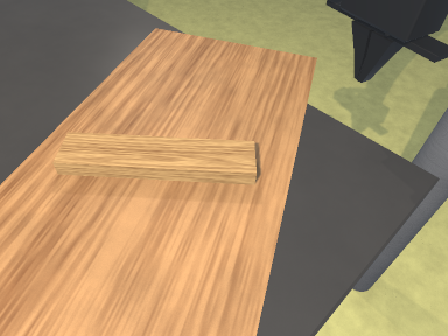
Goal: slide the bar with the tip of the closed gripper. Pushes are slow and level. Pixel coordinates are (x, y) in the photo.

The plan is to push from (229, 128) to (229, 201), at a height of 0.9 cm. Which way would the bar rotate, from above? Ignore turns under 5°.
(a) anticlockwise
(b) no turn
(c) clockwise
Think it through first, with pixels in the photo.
In the photo, it goes mostly down.
The center of mass is at (157, 157).
The push's line passes right of the center of mass.
Pushing down, right of the center of mass, turns it clockwise.
Answer: c
